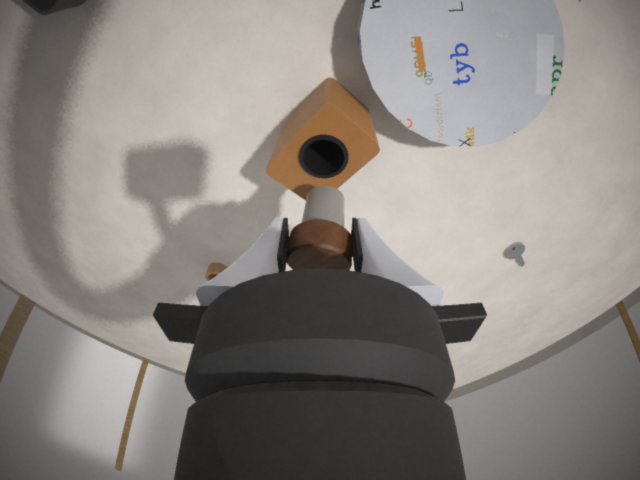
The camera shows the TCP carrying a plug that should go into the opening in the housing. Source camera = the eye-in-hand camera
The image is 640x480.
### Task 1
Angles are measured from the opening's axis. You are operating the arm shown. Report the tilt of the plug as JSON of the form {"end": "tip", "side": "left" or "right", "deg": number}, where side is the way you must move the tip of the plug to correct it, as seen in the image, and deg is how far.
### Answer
{"end": "tip", "side": "left", "deg": 3}
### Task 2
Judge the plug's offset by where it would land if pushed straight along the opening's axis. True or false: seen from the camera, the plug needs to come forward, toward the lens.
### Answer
True
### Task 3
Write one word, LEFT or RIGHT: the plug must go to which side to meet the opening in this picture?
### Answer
LEFT
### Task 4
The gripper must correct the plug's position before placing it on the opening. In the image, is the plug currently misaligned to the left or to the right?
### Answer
To the right
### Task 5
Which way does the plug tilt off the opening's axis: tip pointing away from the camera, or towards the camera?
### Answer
towards
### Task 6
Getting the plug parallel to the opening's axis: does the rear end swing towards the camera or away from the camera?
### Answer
towards
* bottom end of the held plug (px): [325, 199]
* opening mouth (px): [323, 158]
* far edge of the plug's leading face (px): [325, 212]
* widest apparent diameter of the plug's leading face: 38 px
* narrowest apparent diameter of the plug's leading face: 26 px
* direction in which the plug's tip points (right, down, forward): [0.09, -0.80, 0.59]
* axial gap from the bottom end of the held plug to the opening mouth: 13.1 mm
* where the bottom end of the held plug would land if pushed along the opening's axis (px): [326, 183]
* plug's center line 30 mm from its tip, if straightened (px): [323, 246]
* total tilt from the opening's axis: 9°
